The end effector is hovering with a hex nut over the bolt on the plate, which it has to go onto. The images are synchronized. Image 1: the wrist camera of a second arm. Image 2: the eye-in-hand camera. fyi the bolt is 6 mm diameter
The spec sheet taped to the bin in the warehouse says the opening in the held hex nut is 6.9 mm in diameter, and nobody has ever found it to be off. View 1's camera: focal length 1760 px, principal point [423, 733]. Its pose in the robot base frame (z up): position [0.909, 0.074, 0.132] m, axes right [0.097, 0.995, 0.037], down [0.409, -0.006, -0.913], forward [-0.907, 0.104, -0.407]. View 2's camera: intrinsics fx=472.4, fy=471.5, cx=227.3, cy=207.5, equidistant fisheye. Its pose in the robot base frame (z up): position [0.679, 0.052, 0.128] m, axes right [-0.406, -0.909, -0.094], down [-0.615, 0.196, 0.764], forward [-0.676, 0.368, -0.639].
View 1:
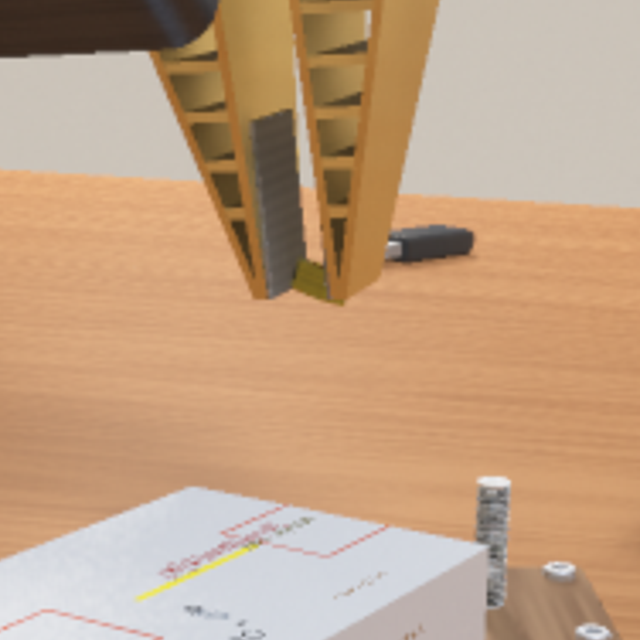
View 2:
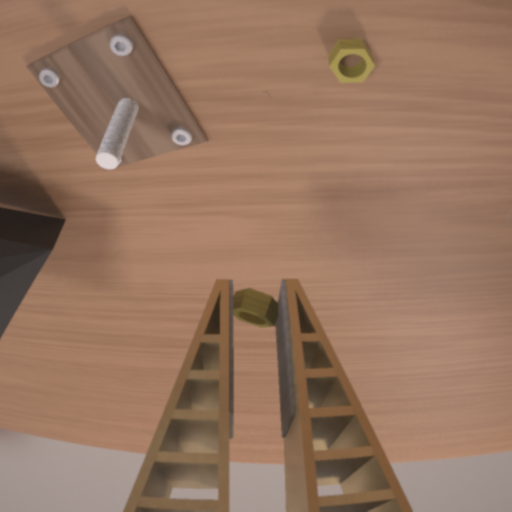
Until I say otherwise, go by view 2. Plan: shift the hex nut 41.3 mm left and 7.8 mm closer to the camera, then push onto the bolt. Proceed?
No. Tilt the hex nut's rear end 13 degrees right and 12 degrees closer to the camera, pivoting on its leading end. Then make that move, and slide it straight on.
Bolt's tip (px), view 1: [494, 480]
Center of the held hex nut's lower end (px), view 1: [316, 295]
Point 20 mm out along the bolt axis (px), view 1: [500, 363]
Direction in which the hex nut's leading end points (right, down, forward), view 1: [-0.33, 0.89, 0.32]
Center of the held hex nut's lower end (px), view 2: [258, 298]
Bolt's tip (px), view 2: [106, 161]
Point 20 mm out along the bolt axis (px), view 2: [83, 226]
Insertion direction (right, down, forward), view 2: [0.09, -0.76, 0.64]
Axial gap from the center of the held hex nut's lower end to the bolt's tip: 24.9 mm
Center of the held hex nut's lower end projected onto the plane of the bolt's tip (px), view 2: [264, 213]
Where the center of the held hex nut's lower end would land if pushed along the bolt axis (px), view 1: [314, 433]

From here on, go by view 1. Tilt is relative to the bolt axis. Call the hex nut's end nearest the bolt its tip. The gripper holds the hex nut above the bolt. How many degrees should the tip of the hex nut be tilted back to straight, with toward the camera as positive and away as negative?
-4°

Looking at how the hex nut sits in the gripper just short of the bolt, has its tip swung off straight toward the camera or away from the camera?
Its tip has swung 4° toward the camera.

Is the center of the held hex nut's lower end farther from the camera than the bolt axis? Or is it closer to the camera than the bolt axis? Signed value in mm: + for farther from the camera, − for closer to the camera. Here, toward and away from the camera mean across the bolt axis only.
27.4

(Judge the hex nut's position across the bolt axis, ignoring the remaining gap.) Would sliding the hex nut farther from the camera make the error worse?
Yes
